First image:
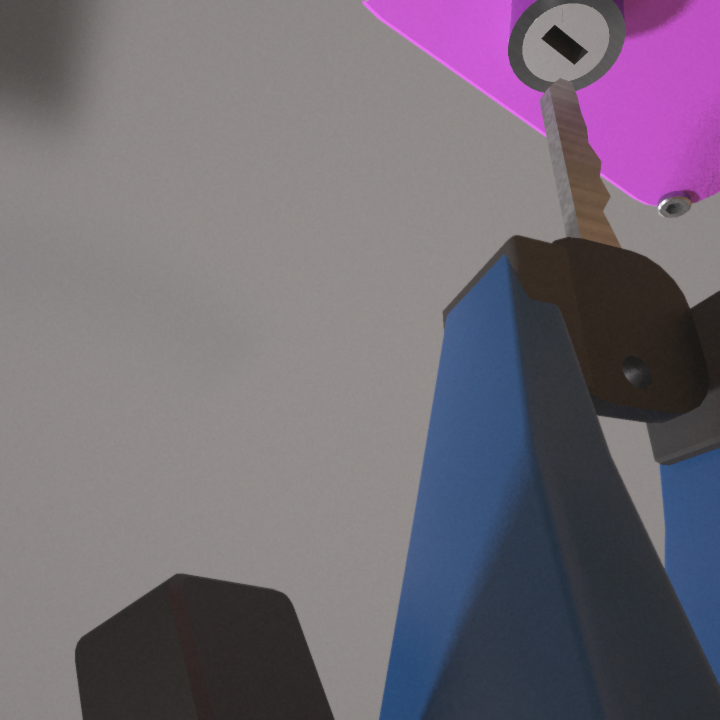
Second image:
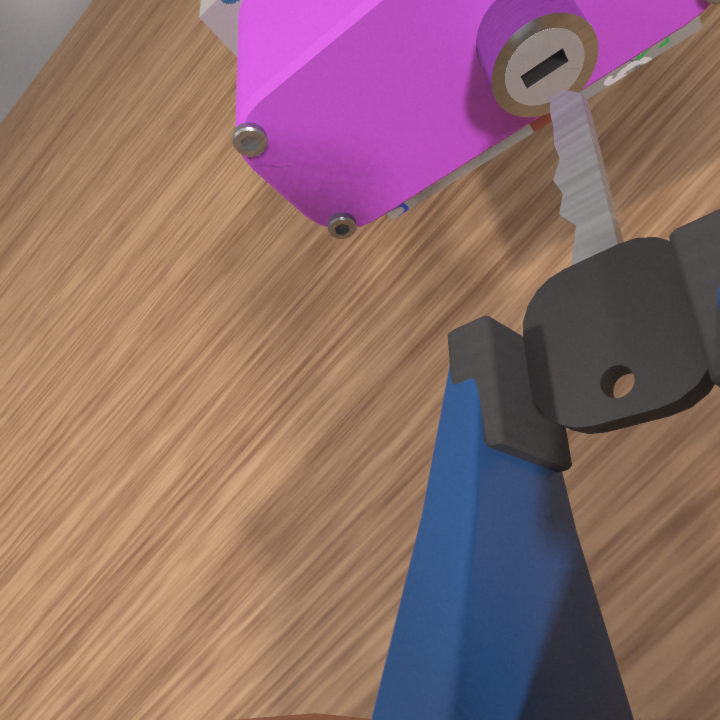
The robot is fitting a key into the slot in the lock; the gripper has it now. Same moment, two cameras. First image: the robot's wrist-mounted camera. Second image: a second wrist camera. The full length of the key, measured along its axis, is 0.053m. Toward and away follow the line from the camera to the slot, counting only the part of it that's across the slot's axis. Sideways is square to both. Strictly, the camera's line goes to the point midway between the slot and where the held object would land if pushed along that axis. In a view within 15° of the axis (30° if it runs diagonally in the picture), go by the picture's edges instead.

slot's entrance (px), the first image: [564, 45]
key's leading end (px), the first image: [561, 86]
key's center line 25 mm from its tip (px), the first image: [589, 215]
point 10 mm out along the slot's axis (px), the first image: [564, 85]
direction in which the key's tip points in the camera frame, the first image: [0.00, -0.89, 0.45]
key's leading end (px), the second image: [560, 98]
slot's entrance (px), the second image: [544, 68]
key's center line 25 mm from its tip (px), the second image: [588, 226]
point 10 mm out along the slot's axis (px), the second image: [562, 103]
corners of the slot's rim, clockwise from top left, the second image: [520, 76], [562, 47], [568, 61], [526, 88]
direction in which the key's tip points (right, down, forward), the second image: [0.00, -0.89, 0.45]
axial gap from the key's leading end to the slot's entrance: 9.5 mm
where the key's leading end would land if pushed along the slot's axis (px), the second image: [542, 65]
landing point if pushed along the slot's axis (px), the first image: [561, 48]

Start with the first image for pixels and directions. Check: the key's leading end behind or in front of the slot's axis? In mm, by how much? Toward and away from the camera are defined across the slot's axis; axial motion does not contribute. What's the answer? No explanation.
behind, 0.5 mm

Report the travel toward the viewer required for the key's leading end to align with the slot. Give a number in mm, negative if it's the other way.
0.5

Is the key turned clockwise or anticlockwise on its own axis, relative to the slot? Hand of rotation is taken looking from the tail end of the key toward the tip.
anticlockwise

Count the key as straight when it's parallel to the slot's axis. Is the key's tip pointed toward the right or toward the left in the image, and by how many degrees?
Toward the left, 9.0°

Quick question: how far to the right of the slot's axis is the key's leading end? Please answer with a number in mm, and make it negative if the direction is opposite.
-0.5

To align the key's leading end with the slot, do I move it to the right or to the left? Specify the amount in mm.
right, 0.5 mm

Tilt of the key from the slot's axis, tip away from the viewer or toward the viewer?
toward

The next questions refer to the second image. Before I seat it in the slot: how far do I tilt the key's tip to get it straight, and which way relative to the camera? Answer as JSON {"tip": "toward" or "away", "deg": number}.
{"tip": "away", "deg": 2.8}

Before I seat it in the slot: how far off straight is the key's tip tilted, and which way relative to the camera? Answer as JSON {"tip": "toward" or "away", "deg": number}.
{"tip": "toward", "deg": 2.8}
